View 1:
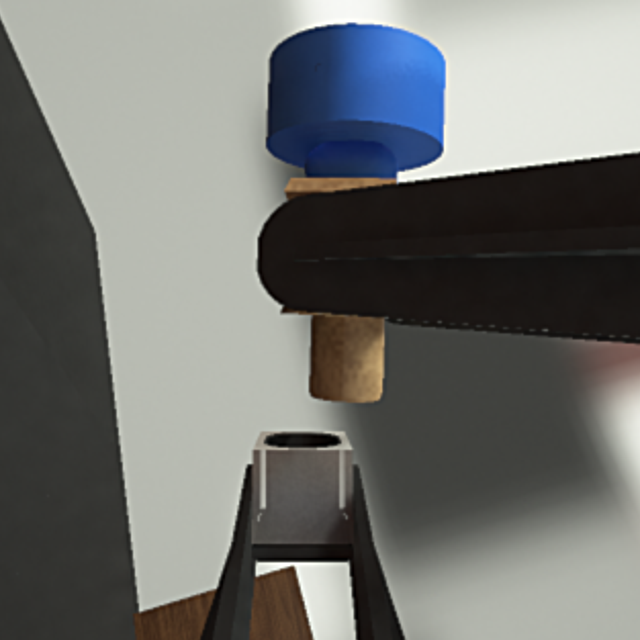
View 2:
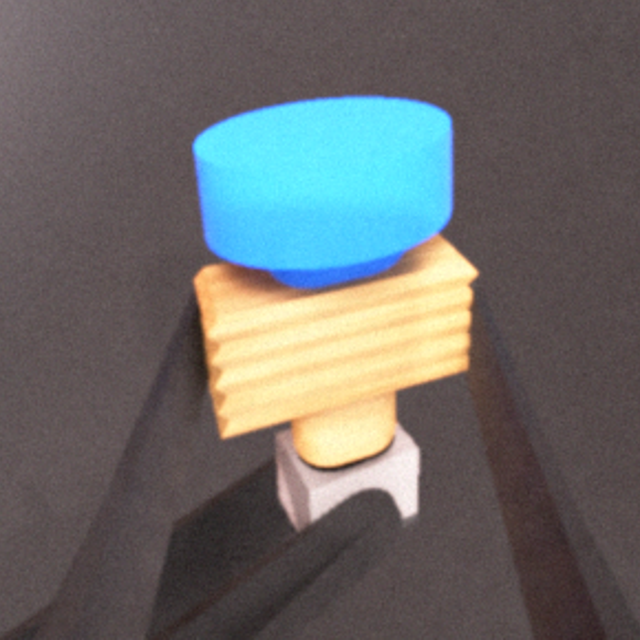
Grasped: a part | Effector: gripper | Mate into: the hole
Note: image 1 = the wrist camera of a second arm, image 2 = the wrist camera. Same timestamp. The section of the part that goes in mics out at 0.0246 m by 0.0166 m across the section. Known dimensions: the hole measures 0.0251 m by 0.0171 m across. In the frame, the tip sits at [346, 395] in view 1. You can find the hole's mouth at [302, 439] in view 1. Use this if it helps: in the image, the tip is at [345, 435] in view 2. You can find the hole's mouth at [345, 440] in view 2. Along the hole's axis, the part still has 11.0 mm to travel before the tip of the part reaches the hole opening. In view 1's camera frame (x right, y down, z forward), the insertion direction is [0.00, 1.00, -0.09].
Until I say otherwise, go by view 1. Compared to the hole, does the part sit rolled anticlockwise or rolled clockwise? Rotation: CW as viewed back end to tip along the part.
Clockwise
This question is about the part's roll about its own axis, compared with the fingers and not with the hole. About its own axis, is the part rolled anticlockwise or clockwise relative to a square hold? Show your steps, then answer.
Across its tip, its midline runs from [312, 393] to [380, 396]
Square in the fingers, that would run from [315, 391] to [378, 398]
So it's rolled about 18° anticlockwise
So: Anticlockwise
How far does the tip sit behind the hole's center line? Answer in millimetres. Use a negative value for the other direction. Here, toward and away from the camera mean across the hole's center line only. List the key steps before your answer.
View 1: tip at [346, 395], hole at [302, 439]
View 2: tip at [345, 435], hole at [345, 440]
Let g be the gap along the axis, d the offset away from view 1's camera, and s the offset to the right in view 1
s ≈ 10.4 mm
In view 1 it looks 10.2 mm out along the axis: 0.99 g + 0.15 d = 10.2
In view 2 it looks -0.1 mm across the axis (right is positive): 0.91 d + 0.41 s = -0.1
Solving: g = 11.0 mm, d = -4.8 mm
So: -4.8
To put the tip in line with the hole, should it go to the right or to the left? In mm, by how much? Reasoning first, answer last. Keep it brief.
Tip at [346, 395], hole at [302, 439]
Gap along the axis ≈ 11.0 mm
Pushed straight in, it lands at [346, 442]
Its miss has a component of 43.8 px to the right
Scale that way ≈ 4.23 px/mm
Offset = 43.8 / 4.23 = 10.4 mm
So: Left, 10.4 mm
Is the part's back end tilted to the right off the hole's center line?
Yes
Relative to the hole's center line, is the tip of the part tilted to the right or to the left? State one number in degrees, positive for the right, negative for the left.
-2
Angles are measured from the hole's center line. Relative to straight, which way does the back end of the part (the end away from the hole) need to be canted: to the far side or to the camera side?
Far side
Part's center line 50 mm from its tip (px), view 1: [353, 182]
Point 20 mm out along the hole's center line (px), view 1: [302, 355]
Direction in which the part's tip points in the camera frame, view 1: [-0.04, 1.00, -0.03]
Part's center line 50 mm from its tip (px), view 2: [332, 247]
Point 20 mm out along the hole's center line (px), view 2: [344, 372]
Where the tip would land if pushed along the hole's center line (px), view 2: [345, 473]
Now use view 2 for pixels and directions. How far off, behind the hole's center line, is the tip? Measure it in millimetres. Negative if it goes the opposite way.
-11.4
